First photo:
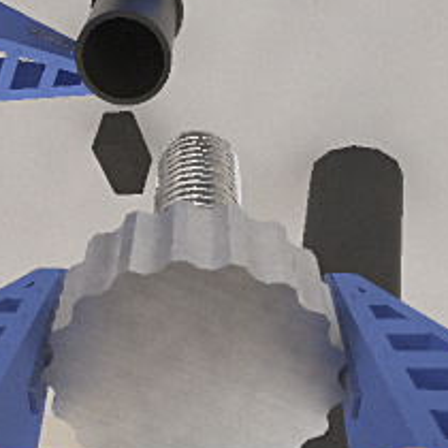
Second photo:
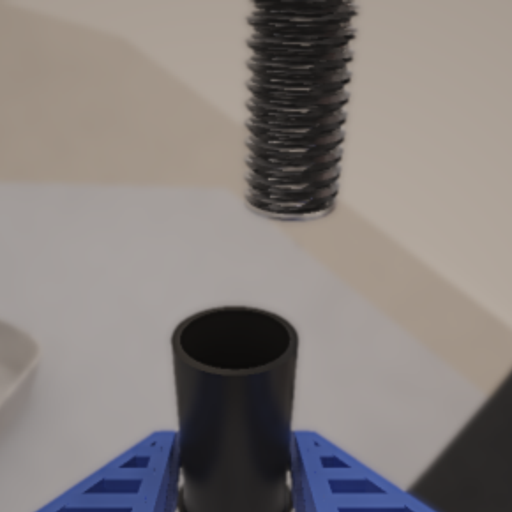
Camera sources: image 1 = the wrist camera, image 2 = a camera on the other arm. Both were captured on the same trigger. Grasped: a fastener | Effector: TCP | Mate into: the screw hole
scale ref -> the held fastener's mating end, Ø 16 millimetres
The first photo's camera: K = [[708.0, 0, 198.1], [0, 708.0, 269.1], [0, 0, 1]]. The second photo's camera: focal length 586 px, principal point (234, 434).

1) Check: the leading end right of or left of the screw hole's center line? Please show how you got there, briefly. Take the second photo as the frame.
Leading end at (290, 205), screw hole at (234, 337)
Gap along the axis ≈ 11.9 mm
Pushed straight in, it lands at (285, 273)
Its miss has a component of 48.3 px right
Scale that way ≈ 6.1 px/mm
Offset = 48.3 / 6.1 = 7.9 mm
Answer: Right

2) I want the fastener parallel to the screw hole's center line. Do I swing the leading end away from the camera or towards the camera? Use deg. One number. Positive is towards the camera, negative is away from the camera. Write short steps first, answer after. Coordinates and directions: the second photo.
Leading end at (290, 205)
20 mm back along its center line: (299, 62)
If it were straight, that would be at (299, 62)
The difference has a component of 0.0 px towards the camera
At about 1.38 px/mm, that's 0.0 / 1.38 = 0.0 mm
Its rear end leans asin(0.0 / 20) = 0° that way
Answer: 0

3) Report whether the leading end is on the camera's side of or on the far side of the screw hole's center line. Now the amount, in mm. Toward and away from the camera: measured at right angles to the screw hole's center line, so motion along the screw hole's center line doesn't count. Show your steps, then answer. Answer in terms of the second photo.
The second photo: leading end at (290, 205), screw hole at (234, 337)
The first photo: leading end at (198, 164), screw hole at (123, 59)
Let g be the gap along the axis, d the offset away from the second photo's camera, and s the offset to the right in the second photo
s ≈ 7.9 mm
In the second photo it looks 21.4 mm out along the axis: 0.84 g + 0.53 d - 0.03 s = 21.4
In the first photo it looks 20.1 mm across the axis (right is positive): 0.99 d - 0.15 s = 20.1
Solving: g = 12.2 mm, d = 21.5 mm
Answer: Far side, 21.5 mm

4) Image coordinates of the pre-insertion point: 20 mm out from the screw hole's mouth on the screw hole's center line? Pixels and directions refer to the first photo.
(112, 96)

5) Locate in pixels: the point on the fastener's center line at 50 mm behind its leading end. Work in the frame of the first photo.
(195, 322)

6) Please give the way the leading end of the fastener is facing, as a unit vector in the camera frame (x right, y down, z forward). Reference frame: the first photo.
[0.01, -0.57, 0.82]

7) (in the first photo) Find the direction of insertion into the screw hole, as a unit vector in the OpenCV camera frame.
[0.01, -0.57, 0.82]

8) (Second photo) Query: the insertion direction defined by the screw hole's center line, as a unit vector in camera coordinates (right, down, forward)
[0.00, 0.75, 0.67]

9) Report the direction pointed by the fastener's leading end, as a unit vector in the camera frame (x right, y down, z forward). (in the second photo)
[0.00, 0.75, 0.67]

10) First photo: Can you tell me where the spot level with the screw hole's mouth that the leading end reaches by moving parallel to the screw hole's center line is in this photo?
(199, 139)

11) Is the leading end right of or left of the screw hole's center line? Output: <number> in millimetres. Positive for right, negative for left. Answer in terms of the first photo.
+17.7

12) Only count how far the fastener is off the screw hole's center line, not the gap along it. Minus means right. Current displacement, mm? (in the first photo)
-17.7 mm
